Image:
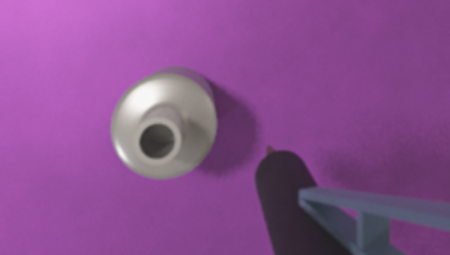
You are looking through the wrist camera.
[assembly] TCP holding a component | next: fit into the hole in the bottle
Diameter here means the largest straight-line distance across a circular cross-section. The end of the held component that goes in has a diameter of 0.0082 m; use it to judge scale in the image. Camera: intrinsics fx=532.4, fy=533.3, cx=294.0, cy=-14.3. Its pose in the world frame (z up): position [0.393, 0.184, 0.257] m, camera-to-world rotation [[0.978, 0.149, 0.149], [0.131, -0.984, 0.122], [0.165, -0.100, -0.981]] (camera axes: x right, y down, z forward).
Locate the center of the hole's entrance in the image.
[157, 141]
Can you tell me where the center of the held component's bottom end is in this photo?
[269, 147]
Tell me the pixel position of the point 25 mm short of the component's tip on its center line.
[281, 176]
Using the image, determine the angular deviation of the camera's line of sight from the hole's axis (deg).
11
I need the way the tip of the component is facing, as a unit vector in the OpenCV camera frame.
[-0.17, 0.00, 0.99]
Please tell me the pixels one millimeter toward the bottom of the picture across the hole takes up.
3.4
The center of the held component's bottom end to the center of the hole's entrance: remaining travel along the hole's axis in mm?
Unclear when looking along the axis: about 0 to 7 mm. A look from the side would settle it.
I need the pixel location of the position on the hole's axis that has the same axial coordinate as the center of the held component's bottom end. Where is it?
[156, 142]
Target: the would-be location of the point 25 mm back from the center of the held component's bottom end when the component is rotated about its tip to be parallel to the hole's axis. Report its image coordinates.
[280, 167]
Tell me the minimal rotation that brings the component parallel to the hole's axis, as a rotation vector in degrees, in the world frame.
[-6, -1, 0]
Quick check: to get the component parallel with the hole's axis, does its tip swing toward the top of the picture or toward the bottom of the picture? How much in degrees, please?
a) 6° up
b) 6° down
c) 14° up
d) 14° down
b
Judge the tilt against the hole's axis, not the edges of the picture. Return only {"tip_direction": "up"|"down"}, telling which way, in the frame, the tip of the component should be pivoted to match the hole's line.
{"tip_direction": "down"}
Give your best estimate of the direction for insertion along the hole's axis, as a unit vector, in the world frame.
[0.00, 0.00, -1.00]
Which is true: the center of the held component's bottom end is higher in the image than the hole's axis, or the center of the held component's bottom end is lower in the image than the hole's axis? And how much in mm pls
2.7 mm lower
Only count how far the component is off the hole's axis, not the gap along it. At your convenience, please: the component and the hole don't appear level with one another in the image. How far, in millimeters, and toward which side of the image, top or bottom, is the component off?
Toward the bottom, 2.7 mm
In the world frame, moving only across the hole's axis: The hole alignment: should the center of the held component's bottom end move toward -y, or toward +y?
-y
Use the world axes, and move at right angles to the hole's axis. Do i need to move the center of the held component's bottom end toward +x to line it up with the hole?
No
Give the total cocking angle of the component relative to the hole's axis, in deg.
6
